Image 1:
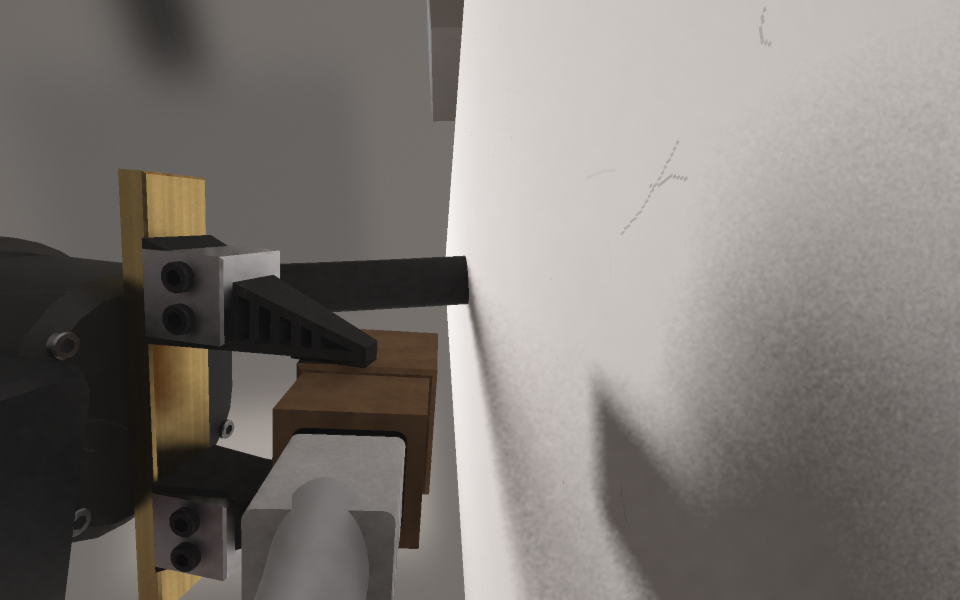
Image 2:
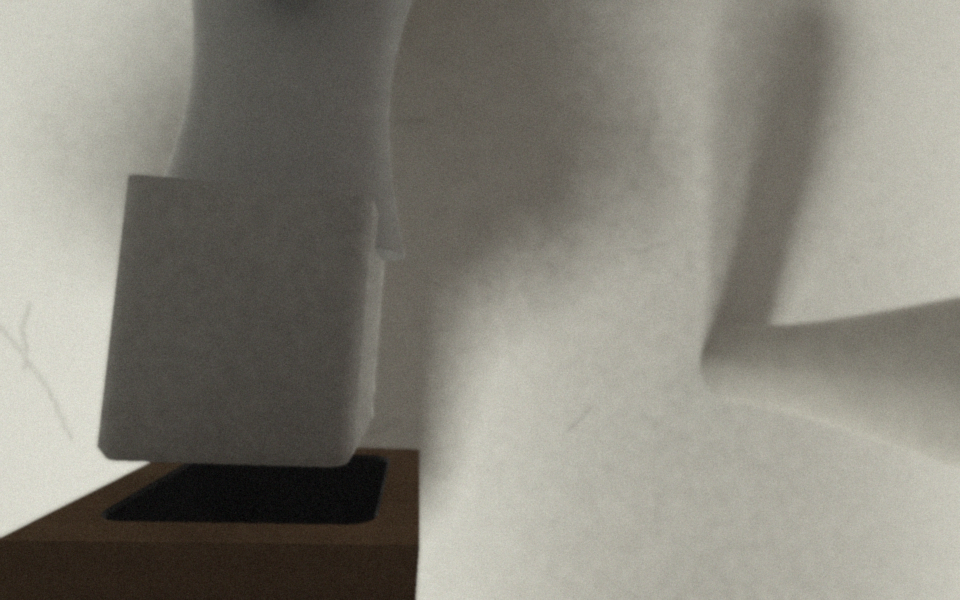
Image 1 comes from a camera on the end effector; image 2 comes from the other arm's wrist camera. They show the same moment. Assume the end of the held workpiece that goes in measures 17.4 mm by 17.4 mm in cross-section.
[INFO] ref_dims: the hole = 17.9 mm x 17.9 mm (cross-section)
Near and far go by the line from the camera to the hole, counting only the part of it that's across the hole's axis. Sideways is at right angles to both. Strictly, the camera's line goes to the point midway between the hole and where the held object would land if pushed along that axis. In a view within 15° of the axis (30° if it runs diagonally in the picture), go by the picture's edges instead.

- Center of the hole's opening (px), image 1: x=348, y=481
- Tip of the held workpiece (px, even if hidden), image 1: x=347, y=484
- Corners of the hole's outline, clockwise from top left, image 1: x=293, y=429, x=406, y=433, x=400, y=531, x=292, y=529
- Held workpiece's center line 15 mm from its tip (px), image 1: x=327, y=548
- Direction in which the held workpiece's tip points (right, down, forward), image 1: [-0.09, -0.18, 0.98]
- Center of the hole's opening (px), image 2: x=276, y=480
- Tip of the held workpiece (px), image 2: x=262, y=438
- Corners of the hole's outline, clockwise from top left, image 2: x=94, y=519, x=210, y=450, x=388, y=456, x=372, y=523
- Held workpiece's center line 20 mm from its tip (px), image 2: x=282, y=211
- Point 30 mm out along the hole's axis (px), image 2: x=306, y=139
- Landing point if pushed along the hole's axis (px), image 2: x=258, y=478
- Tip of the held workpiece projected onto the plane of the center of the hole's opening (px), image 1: x=351, y=472
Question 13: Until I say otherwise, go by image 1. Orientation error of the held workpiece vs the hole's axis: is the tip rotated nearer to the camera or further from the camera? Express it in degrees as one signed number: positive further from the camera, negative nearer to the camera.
0.1
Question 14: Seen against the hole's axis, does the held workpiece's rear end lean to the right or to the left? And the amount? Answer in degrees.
0.4° right
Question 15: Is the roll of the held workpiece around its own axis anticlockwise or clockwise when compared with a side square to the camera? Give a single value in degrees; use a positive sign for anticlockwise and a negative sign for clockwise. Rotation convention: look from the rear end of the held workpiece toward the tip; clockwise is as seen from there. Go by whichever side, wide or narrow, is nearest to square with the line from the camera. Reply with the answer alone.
14.2
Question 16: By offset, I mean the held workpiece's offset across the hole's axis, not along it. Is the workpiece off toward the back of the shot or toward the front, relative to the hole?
Toward the front
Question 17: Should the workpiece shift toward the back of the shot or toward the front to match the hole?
Toward the back
